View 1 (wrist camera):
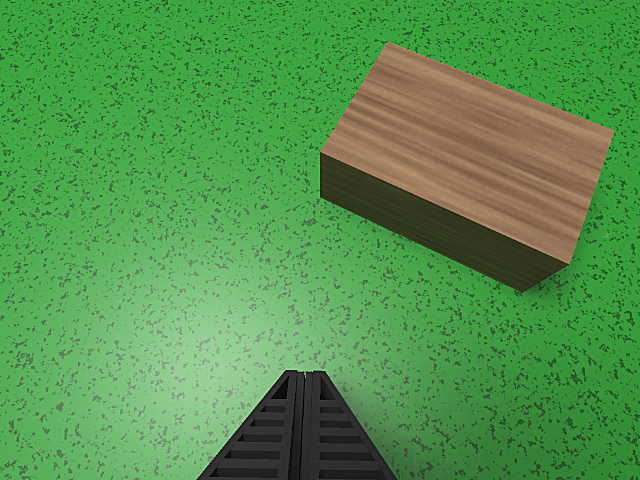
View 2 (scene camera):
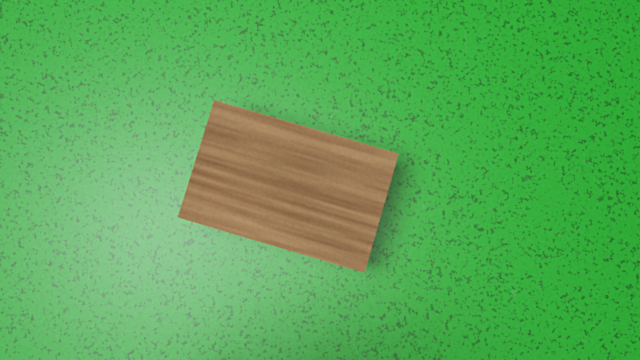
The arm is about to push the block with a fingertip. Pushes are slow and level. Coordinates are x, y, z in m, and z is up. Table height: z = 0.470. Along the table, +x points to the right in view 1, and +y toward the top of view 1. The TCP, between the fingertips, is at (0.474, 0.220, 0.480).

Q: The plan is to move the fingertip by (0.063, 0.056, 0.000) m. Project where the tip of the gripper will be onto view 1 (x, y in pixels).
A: (515, 191)

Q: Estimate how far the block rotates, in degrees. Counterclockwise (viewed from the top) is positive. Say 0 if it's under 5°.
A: 37

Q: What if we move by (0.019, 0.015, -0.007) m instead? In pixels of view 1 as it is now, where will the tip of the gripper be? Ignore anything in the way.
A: (374, 335)
